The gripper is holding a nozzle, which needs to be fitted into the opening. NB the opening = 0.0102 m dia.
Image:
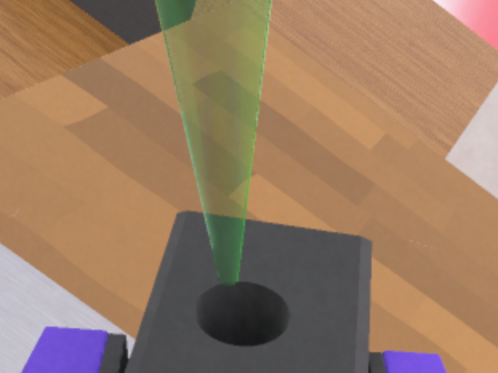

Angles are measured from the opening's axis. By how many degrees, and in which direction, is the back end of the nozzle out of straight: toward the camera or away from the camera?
5°, toward the camera
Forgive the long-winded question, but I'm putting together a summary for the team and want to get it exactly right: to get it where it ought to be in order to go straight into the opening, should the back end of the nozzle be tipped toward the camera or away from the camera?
Away
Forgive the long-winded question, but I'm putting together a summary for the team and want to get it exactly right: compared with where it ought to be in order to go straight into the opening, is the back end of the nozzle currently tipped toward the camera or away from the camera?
Toward
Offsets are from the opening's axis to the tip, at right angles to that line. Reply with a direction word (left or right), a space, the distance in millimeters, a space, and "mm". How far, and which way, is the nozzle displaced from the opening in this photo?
left 1.6 mm
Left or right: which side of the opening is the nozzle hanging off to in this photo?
left
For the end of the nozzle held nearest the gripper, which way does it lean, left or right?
left
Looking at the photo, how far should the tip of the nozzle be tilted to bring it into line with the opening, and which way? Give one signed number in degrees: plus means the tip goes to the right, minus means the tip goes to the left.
-3°
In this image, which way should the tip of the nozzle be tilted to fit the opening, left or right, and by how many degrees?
Left, 3 degrees
